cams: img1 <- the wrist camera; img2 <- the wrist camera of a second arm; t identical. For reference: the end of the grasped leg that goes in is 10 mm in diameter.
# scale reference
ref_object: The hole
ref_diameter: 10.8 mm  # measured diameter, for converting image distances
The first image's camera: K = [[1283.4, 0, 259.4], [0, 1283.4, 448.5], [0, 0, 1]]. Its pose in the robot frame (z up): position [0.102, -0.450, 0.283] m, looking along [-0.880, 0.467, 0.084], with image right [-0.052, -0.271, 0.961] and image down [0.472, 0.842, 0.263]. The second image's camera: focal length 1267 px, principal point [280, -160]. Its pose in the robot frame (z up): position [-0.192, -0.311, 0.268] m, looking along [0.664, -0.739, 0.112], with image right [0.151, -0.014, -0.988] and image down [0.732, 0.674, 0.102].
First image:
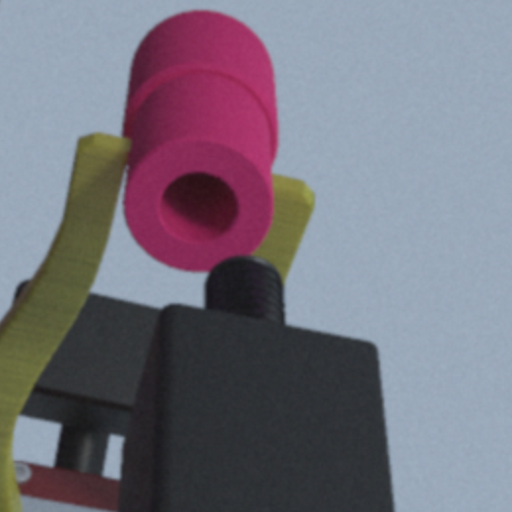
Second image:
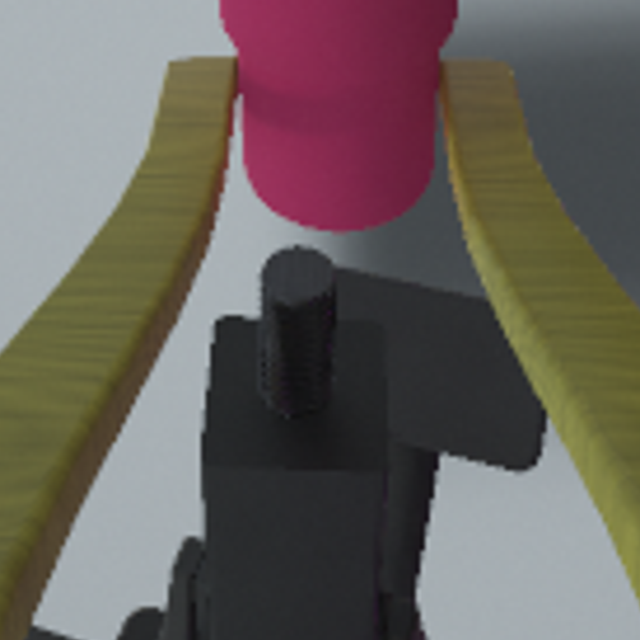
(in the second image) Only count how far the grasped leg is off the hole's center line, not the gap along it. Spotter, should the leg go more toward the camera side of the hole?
Yes
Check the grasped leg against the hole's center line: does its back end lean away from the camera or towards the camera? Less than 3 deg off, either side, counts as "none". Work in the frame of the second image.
towards
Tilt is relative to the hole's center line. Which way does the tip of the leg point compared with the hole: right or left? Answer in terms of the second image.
Right
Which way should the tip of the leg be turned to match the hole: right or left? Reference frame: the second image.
Left
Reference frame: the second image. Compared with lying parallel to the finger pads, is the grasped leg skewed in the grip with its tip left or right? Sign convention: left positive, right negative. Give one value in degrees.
-1.0
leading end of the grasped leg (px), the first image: [244, 284]
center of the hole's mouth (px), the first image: [198, 208]
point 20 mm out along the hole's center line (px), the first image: [196, 283]
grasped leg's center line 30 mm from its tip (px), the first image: [246, 461]
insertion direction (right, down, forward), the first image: [-0.02, -0.62, 0.78]
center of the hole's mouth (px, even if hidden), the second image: [338, 157]
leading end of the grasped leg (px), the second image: [298, 272]
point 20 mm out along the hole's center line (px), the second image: [338, 273]
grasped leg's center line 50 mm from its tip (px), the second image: [294, 532]
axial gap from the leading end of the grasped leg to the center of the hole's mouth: 26 mm
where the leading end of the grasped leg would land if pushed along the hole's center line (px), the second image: [294, 126]
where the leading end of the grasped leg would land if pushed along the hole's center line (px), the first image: [241, 187]
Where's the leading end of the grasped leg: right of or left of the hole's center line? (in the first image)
right
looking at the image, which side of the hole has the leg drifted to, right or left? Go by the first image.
right
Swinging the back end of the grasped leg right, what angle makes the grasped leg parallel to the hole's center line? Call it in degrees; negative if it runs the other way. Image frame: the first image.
+0.2
